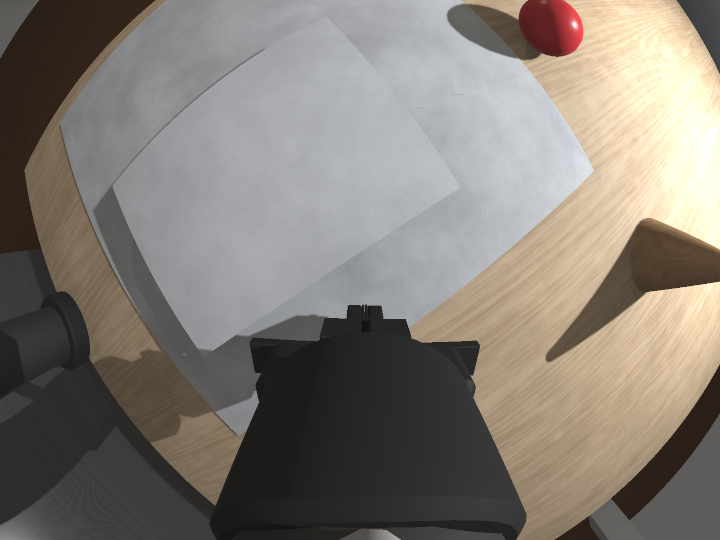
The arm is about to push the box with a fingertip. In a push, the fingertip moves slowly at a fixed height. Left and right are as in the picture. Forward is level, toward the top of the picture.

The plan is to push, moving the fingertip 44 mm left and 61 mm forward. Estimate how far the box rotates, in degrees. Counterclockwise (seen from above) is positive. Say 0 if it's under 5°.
0

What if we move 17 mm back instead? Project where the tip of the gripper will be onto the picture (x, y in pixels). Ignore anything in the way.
(364, 342)
